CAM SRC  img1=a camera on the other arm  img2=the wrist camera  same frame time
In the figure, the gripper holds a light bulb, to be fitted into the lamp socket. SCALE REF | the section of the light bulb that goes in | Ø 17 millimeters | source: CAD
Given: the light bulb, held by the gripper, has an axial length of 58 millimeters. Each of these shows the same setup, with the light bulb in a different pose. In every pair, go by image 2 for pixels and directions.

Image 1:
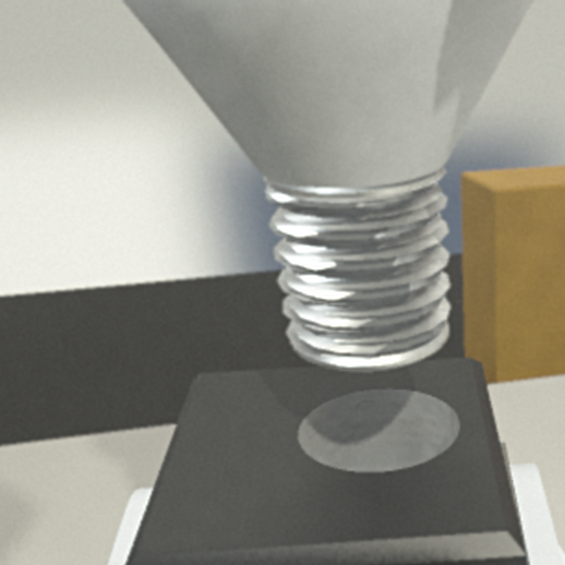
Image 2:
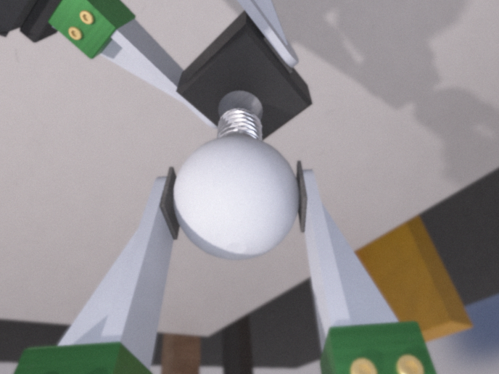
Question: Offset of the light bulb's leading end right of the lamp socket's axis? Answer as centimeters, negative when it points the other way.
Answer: 0.00
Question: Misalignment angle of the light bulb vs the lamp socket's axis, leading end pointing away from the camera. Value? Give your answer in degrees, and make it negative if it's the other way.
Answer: 0

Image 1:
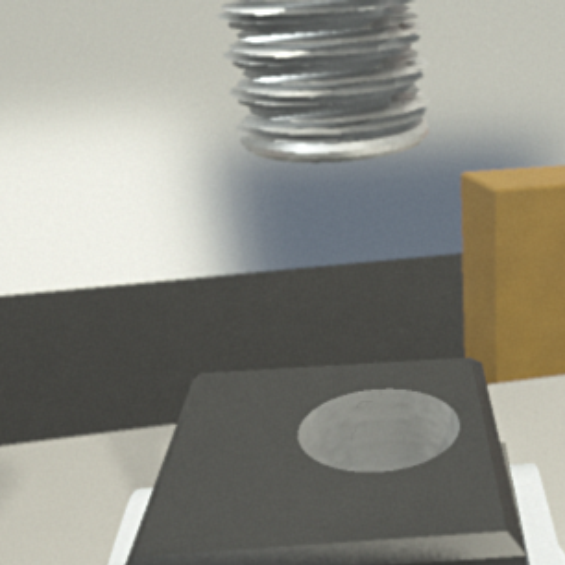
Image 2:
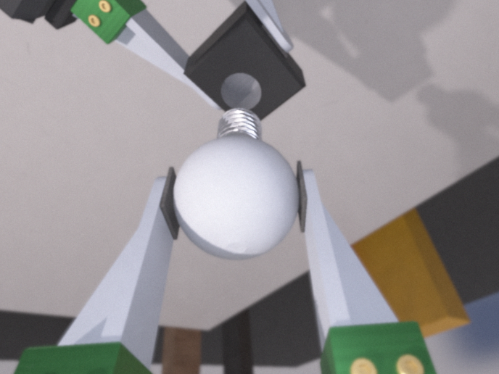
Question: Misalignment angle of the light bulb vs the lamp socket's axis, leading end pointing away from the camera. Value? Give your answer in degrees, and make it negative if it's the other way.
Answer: 0

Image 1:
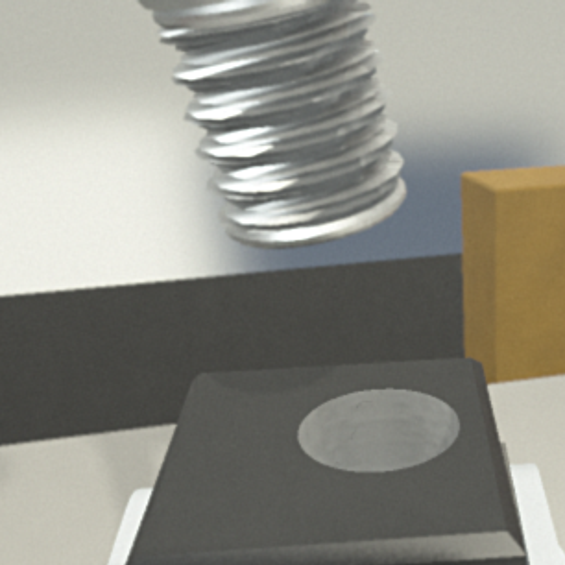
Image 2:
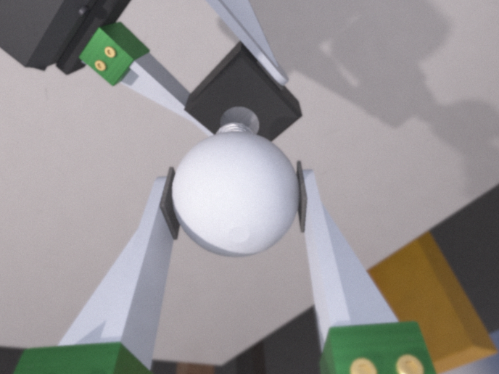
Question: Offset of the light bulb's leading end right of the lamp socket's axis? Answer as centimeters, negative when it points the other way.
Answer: -0.13
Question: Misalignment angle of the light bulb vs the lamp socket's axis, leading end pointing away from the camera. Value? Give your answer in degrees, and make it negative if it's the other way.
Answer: +7

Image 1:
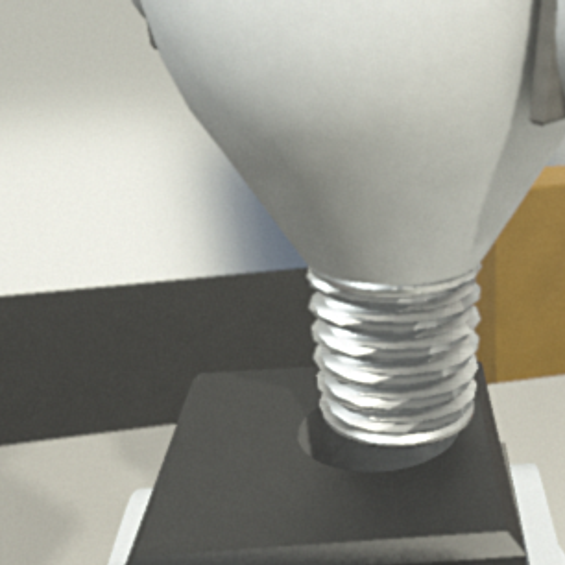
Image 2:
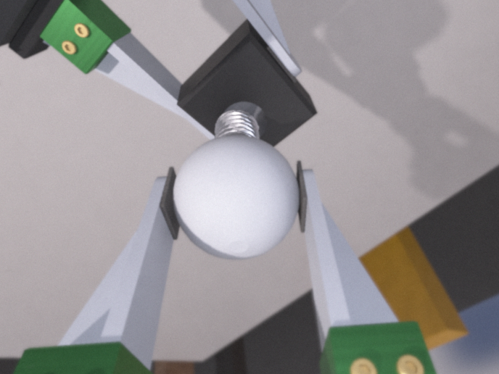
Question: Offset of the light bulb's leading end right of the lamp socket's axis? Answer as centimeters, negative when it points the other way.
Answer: -0.29
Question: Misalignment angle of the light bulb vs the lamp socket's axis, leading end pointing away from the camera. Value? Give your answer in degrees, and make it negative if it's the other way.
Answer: -2

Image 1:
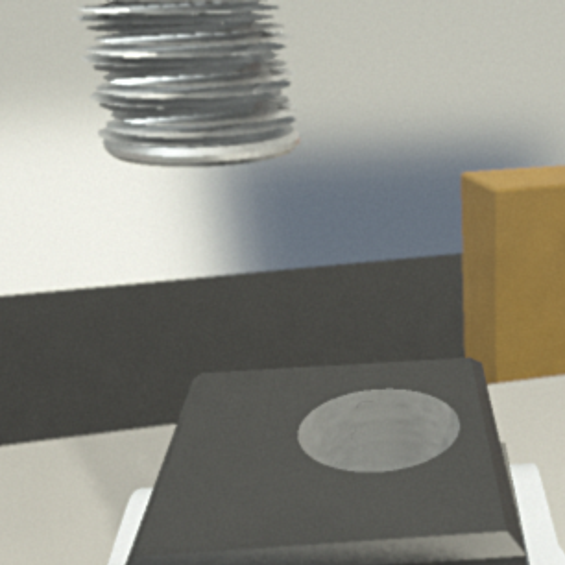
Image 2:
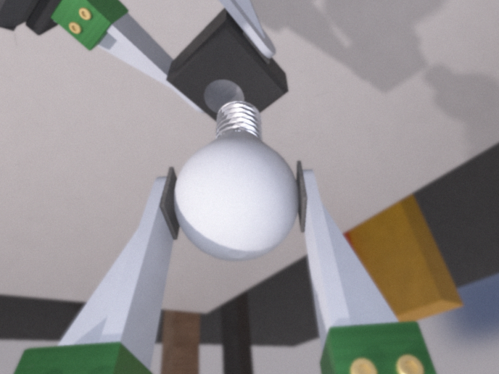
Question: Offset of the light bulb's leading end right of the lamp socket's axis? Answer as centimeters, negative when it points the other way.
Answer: +0.67
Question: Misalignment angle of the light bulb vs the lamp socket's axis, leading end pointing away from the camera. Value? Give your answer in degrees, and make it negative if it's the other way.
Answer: -3

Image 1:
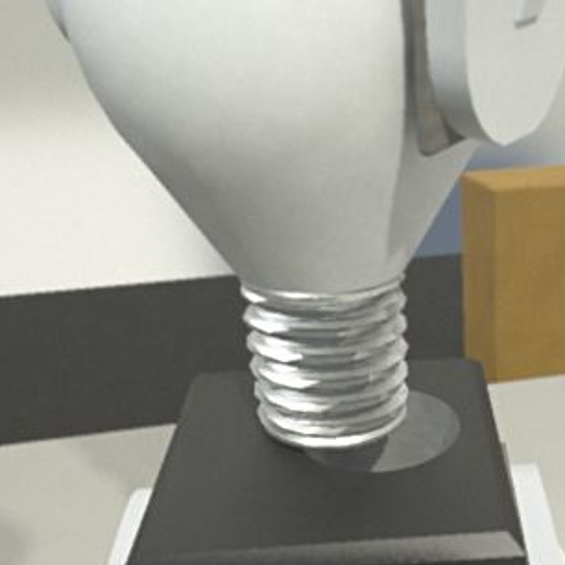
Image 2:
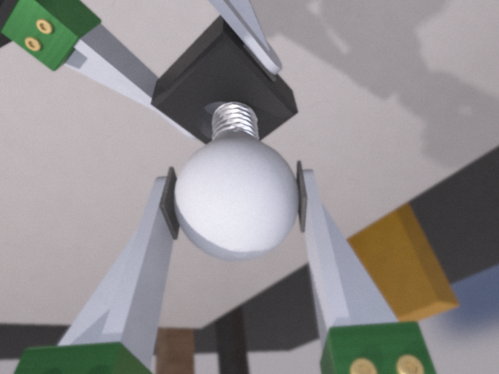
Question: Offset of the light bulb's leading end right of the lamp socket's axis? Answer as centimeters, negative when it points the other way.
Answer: +0.49
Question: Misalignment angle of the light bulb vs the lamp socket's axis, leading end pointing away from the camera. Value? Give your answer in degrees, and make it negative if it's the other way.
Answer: -3
